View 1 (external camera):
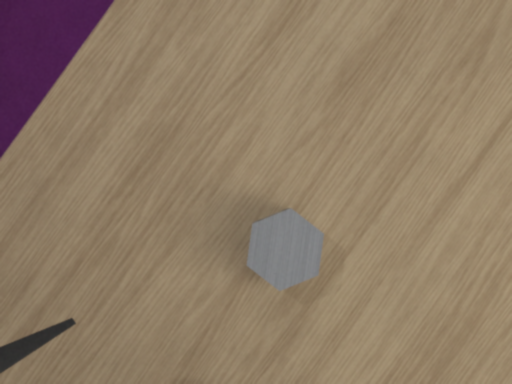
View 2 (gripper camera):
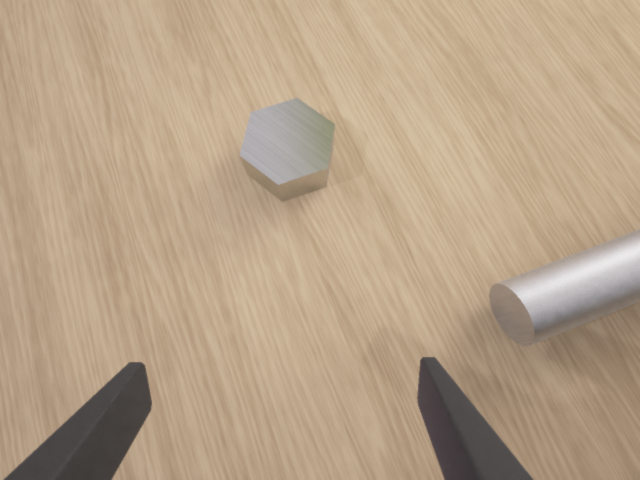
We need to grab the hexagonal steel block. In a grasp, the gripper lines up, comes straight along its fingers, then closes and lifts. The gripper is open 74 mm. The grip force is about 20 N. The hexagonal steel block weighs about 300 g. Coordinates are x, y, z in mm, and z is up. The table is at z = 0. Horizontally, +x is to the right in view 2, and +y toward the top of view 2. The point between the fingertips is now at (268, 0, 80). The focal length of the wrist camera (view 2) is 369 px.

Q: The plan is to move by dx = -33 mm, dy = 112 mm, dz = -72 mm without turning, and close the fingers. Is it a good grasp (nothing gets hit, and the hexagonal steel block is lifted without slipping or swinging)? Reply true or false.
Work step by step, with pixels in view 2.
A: Open fingertips: (175, 156) and (309, 154)
Their height above the table: 7 mm
Way in: a finger hits the hexagonal steel block at (309, 170).
Answer: false

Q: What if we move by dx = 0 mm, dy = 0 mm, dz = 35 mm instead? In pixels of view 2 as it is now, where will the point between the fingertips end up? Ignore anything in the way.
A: (265, 395)

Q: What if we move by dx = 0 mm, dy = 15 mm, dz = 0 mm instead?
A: (285, 326)

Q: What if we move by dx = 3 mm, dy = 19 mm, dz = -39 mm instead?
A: (301, 321)

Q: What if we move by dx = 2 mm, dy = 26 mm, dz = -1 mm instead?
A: (293, 287)
